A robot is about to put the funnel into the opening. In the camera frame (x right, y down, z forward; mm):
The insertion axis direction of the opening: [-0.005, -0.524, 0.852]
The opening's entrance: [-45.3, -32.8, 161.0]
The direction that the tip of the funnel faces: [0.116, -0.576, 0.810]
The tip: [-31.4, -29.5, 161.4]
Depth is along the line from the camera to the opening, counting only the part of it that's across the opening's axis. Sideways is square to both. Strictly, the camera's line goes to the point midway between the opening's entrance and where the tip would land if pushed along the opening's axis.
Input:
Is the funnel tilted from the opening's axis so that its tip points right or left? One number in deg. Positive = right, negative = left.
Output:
4

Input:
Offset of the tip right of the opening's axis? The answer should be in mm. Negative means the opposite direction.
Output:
13

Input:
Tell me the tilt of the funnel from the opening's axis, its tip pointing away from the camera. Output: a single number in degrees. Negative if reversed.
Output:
-7
